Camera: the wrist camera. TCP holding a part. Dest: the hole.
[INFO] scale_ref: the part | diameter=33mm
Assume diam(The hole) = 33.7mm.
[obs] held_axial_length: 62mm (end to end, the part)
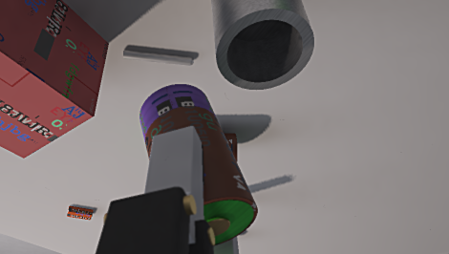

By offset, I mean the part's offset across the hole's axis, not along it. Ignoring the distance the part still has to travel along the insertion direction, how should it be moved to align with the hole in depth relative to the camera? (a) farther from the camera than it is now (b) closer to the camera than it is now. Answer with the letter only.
b
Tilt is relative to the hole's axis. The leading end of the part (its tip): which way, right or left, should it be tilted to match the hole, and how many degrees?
Right, 14.5°
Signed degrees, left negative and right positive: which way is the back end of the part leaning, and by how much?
+14.5°
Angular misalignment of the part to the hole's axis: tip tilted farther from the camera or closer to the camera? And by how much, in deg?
farther, 3.5°
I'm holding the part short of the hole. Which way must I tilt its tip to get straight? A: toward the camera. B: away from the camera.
A
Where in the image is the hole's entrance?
[264, 53]
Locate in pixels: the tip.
[174, 113]
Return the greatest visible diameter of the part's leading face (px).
71 px
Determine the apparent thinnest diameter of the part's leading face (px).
53 px
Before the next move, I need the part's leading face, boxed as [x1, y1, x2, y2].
[139, 83, 209, 138]
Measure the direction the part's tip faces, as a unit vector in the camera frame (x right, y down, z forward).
[-0.25, -0.74, 0.63]
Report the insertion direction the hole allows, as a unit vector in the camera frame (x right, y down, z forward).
[-0.01, -0.82, 0.57]
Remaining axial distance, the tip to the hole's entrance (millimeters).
18.4 mm
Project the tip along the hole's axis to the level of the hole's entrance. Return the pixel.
[175, 85]
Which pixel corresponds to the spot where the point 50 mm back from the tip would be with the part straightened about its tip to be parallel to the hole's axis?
[173, 210]
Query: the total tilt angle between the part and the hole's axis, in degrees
14.9°
